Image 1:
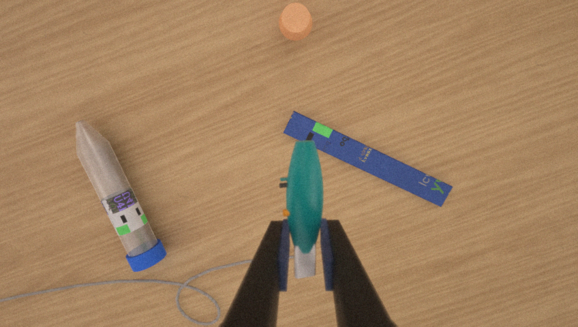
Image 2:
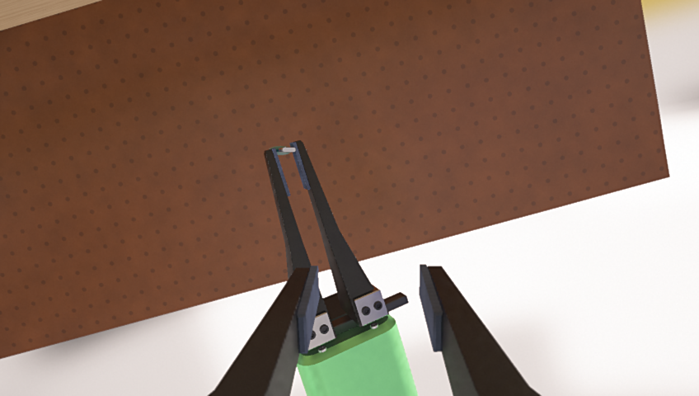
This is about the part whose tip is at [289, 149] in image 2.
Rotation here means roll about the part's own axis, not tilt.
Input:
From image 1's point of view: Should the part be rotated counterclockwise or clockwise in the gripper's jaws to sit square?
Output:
clockwise
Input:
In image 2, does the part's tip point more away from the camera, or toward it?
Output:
toward
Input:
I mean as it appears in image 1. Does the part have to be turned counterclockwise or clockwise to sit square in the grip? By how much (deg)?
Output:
18° clockwise
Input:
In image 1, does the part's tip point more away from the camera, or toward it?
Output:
away
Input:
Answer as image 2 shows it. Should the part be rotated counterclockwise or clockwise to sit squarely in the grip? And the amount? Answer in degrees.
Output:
18° counterclockwise
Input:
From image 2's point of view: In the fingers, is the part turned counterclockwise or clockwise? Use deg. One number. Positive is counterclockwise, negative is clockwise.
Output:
-18
